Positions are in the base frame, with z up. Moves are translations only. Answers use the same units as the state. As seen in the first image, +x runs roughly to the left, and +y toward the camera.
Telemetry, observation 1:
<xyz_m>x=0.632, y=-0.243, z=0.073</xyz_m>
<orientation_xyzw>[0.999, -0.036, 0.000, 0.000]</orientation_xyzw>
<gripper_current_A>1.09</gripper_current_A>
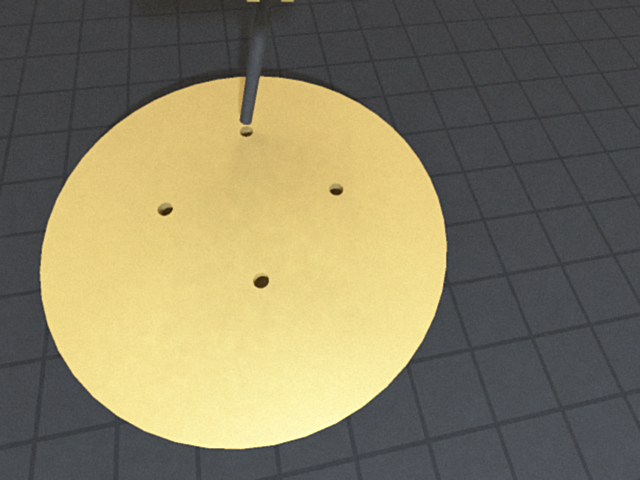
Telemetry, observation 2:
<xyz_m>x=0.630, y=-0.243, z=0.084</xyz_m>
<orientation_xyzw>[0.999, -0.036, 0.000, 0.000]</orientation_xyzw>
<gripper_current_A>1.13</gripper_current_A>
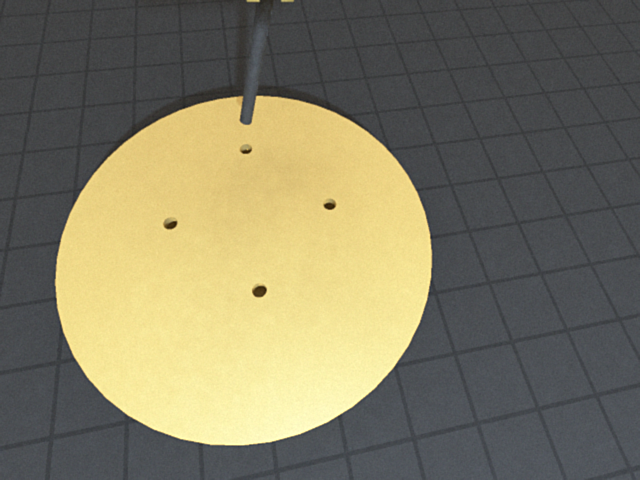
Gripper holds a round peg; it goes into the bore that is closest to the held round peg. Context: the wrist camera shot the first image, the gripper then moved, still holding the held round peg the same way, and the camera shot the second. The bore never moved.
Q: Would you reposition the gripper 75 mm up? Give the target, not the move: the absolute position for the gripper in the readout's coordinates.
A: x=0.630, y=-0.243, z=0.159

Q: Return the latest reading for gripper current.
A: 1.13 A

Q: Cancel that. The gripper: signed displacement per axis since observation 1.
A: x=-0.002, y=0.000, z=0.011
